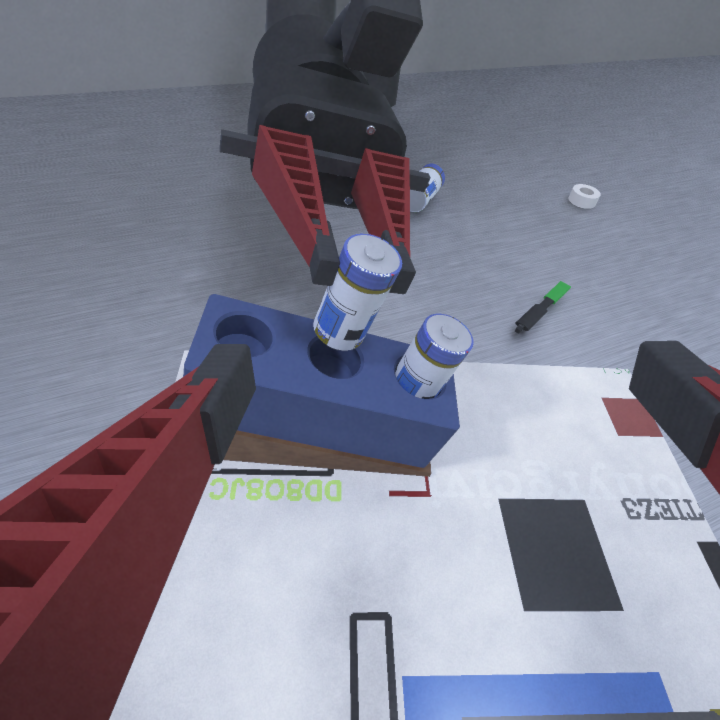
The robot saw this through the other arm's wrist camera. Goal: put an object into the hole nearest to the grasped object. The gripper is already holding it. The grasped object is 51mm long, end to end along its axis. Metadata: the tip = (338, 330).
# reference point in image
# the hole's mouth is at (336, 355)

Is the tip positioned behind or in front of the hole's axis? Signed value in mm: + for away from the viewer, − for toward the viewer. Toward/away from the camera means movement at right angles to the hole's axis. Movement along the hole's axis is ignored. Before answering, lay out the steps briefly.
Tip at (338, 330), hole at (336, 355)
Gap along the axis ≈ 12.0 mm
Pushed straight in, it lands at (332, 345)
Its miss has a component of 7.4 px away from the viewer
Scale that way ≈ 1.42 px/mm
Offset = 7.4 / 1.42 = 5.2 mm
Answer: +5.2
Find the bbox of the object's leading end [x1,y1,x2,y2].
[313, 310, 363, 350]
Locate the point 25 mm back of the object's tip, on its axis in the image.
(354, 295)
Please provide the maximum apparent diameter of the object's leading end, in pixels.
52
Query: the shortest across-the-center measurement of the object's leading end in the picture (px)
37
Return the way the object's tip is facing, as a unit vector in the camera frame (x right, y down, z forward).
[-0.33, 0.59, 0.74]
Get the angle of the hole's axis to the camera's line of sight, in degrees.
43
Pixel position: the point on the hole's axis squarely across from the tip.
(342, 339)
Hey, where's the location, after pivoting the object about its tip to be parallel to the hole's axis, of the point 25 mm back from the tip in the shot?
(354, 293)
